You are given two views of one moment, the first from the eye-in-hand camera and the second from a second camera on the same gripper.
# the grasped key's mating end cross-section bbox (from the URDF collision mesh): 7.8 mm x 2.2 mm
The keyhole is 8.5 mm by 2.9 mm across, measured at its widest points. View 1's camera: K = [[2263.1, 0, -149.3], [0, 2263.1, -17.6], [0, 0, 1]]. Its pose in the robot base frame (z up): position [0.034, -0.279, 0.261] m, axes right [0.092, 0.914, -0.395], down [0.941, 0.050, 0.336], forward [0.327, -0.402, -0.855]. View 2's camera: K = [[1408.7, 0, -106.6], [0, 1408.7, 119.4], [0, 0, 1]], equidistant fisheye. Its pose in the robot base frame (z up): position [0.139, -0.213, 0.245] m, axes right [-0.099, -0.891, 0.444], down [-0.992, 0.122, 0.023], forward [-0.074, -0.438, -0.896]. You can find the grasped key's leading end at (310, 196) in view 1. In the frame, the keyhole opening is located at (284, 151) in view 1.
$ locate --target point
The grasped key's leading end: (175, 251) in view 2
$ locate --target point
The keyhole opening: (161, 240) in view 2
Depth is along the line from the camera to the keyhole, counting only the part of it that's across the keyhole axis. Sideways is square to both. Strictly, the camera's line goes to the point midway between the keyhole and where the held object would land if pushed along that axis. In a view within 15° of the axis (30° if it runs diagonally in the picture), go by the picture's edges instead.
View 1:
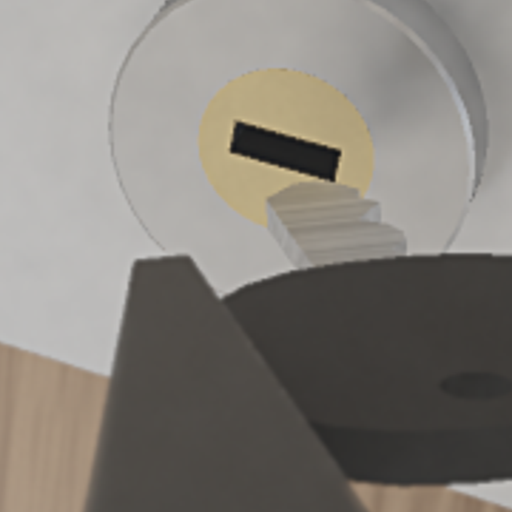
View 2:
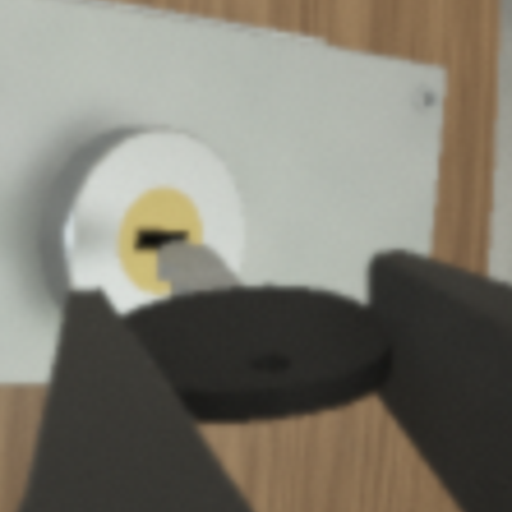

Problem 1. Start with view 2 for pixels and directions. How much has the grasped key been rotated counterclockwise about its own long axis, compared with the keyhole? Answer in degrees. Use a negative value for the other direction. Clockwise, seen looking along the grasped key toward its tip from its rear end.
+14
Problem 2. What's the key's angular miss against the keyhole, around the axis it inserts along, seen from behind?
14 degrees counterclockwise
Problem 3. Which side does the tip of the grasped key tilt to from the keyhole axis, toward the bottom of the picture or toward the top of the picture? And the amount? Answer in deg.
14 degrees up
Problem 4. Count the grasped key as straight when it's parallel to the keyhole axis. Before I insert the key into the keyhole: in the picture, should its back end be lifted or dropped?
Lifted
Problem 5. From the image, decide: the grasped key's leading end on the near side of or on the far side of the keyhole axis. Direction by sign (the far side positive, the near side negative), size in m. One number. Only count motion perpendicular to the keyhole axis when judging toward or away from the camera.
-0.0035
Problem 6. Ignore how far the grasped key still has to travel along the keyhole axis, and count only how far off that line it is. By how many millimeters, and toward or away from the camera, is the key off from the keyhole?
3.5 mm toward the camera.
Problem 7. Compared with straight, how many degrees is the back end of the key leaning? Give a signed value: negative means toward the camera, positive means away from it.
-23°
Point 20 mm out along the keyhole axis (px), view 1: (219, 265)
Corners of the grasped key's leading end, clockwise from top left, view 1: (293, 183), (325, 179), (327, 208), (295, 212)
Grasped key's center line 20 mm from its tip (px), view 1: (379, 285)
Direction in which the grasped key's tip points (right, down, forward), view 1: [-0.03, -0.20, 0.98]
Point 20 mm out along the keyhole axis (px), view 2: (265, 256)
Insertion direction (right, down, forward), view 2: [-0.44, -0.02, 0.90]
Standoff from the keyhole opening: 0.0076 m
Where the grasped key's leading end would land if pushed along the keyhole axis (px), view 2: (138, 245)
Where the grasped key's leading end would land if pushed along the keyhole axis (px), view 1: (332, 154)
